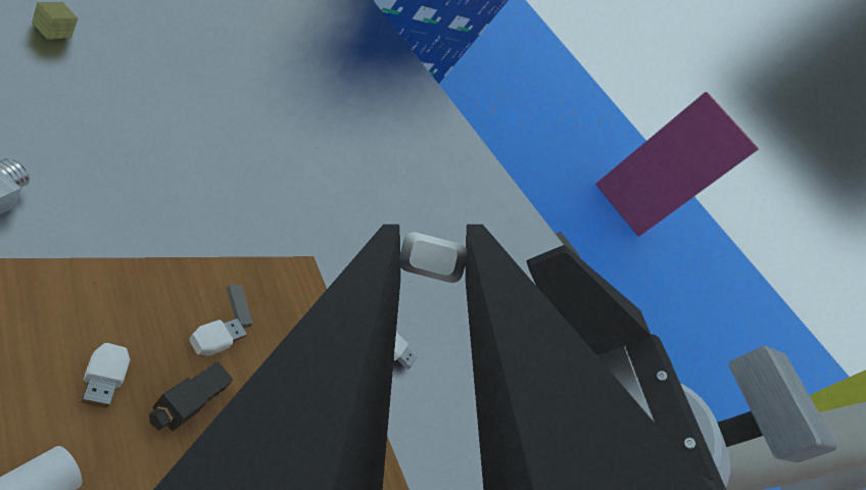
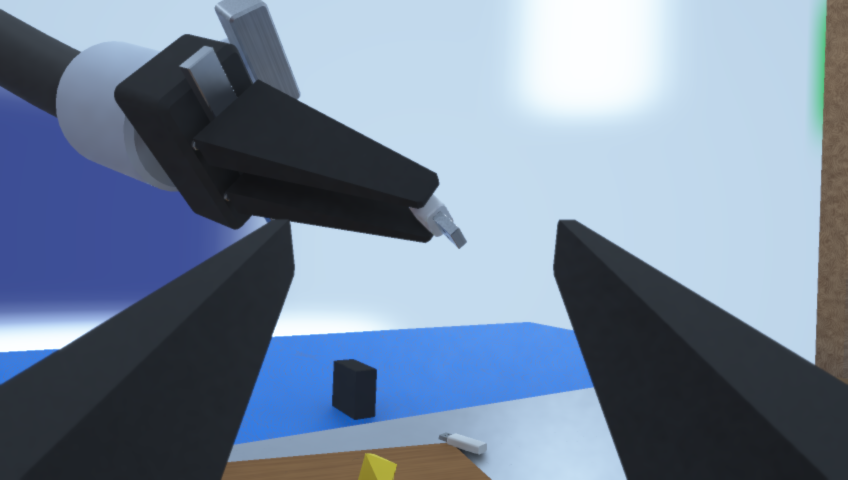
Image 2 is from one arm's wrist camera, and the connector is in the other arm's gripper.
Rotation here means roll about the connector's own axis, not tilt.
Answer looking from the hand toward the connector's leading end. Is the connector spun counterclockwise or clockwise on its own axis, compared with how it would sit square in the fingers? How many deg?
15 degrees clockwise

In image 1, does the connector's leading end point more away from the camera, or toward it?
Away

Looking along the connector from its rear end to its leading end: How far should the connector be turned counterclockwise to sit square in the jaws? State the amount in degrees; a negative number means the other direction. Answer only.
15

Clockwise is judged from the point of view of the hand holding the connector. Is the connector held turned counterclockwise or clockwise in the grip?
Clockwise

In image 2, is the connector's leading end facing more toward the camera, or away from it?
Toward
